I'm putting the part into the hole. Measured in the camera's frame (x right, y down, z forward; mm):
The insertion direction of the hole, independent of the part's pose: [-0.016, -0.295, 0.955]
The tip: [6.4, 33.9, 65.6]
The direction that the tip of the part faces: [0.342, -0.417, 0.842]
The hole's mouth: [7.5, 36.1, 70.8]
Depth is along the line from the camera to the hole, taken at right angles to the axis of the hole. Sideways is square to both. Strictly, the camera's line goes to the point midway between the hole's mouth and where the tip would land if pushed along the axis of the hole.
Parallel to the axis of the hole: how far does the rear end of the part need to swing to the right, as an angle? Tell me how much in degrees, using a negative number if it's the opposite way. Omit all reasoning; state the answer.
22.0
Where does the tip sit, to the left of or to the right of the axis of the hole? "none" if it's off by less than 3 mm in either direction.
none
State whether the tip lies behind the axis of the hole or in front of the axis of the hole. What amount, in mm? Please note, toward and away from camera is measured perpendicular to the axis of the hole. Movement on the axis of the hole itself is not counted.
3.8 mm in front
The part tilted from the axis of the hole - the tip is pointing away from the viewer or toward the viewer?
toward
